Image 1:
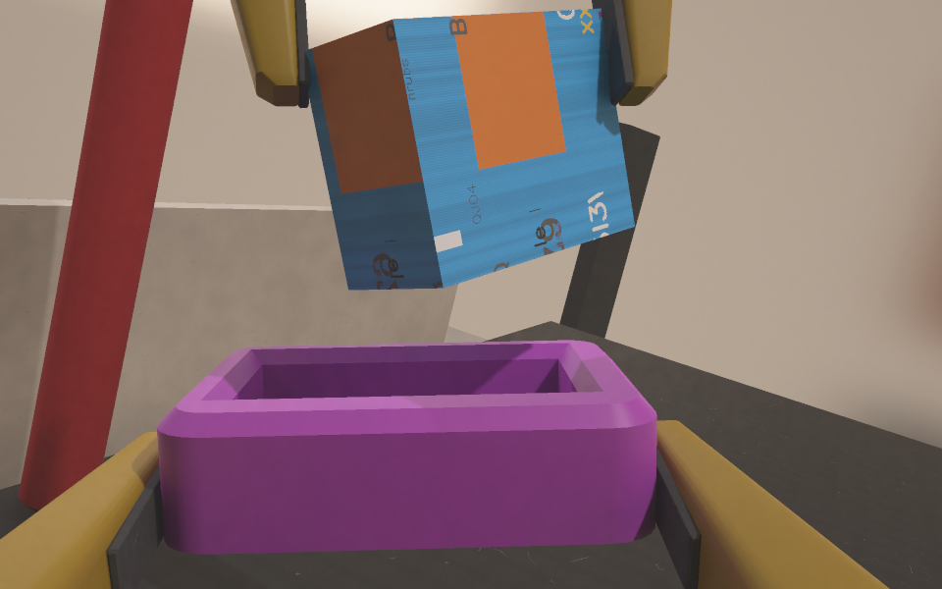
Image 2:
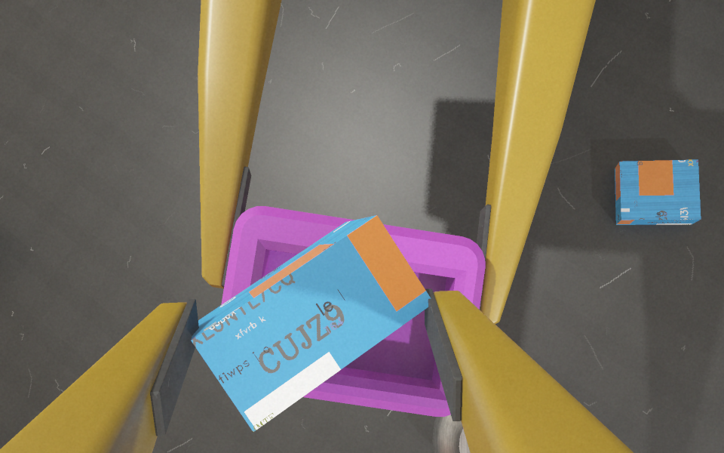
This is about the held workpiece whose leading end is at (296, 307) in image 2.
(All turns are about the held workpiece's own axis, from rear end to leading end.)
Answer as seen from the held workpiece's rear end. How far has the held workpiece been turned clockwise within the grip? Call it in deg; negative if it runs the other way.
-31.3
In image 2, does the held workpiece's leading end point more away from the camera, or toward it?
away
